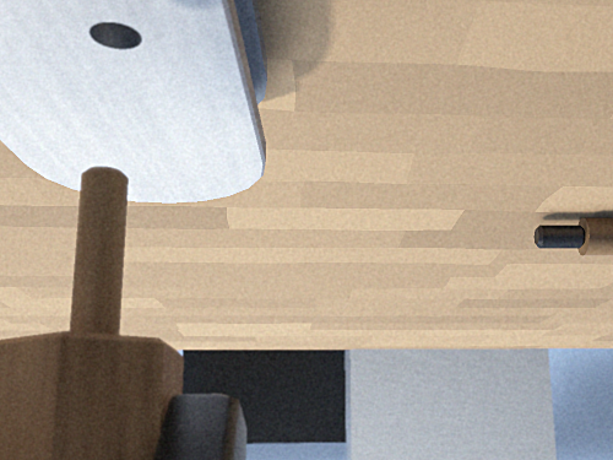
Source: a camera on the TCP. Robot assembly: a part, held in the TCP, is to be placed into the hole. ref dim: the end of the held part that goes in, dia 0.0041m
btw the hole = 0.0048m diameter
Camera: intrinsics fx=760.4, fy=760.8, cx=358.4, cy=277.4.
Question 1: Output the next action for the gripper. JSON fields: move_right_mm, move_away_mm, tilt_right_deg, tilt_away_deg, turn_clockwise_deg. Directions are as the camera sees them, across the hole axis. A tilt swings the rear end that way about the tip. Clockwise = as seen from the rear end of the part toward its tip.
{"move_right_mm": 0.1, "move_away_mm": 0.2, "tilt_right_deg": 0, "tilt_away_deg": 0, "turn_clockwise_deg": 0}
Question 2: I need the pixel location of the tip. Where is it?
[105, 172]
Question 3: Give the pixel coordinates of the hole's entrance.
[115, 36]
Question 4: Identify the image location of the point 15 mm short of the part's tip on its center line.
[94, 337]
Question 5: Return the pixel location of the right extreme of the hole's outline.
[142, 40]
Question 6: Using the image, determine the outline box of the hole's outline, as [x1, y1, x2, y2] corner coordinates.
[89, 21, 142, 49]
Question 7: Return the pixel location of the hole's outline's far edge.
[115, 48]
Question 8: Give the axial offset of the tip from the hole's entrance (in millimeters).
13.8
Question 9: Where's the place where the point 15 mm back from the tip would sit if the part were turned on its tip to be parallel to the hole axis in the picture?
[94, 337]
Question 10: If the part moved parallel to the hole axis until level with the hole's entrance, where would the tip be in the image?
[114, 34]
